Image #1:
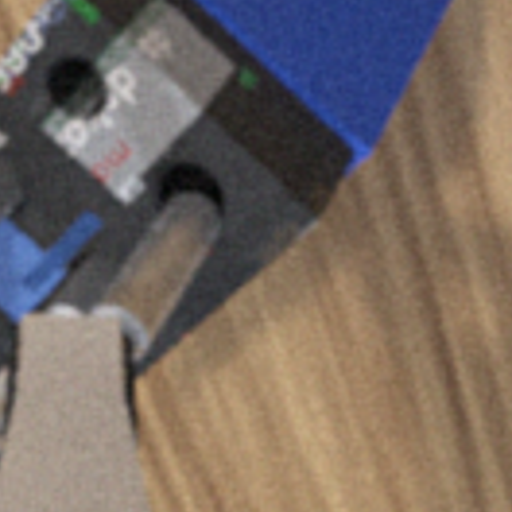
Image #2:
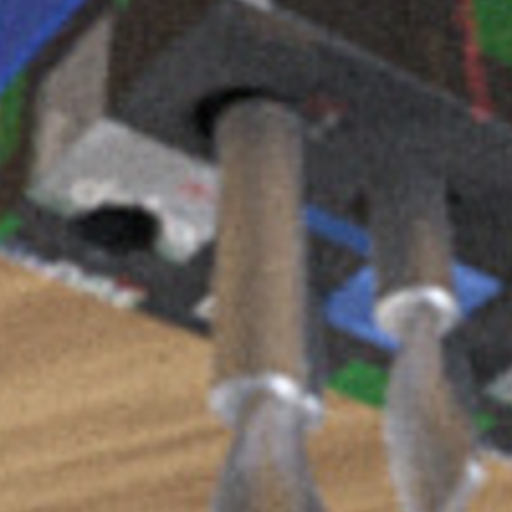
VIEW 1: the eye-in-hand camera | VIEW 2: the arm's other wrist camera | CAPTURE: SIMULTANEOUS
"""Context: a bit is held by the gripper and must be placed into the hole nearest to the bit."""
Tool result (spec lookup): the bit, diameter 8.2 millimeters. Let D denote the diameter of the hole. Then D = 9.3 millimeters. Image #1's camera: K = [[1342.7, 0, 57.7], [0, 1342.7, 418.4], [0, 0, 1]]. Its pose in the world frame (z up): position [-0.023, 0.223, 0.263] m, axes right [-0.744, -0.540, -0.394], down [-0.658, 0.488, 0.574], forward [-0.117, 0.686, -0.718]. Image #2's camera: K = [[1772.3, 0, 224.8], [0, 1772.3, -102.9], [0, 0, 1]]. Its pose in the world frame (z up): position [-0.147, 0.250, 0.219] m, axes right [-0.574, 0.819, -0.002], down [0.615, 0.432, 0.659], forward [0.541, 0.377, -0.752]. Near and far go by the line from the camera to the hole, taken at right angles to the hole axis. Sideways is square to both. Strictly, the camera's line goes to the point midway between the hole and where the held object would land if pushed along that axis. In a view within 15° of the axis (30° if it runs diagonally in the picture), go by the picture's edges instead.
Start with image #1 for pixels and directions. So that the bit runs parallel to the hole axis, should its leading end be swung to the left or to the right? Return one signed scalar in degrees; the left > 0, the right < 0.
0

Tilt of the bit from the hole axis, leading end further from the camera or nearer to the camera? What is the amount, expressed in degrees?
Further, 1°

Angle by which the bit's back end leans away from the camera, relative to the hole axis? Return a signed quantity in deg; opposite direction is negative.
-1

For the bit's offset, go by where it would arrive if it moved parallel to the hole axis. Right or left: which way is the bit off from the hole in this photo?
It's off to the right.

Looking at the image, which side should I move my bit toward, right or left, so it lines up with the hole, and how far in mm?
Left, 2 mm

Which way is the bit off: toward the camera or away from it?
Away from the camera, 1 mm.

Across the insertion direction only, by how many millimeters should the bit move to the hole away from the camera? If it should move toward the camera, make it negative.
-1 mm
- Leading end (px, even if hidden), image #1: [194, 217]
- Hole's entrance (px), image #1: [187, 197]
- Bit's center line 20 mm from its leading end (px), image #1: [148, 286]
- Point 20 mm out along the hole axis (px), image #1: [138, 266]
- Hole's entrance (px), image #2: [237, 124]
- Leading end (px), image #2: [260, 122]
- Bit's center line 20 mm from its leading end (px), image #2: [259, 286]
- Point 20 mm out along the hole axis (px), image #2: [238, 289]
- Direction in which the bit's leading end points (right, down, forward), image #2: [0.02, -0.64, 0.76]
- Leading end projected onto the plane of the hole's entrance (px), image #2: [260, 113]
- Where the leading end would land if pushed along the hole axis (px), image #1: [197, 213]

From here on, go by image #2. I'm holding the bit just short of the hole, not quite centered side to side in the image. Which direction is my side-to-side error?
Rightward.

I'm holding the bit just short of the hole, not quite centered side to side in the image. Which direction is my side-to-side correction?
Leftward.
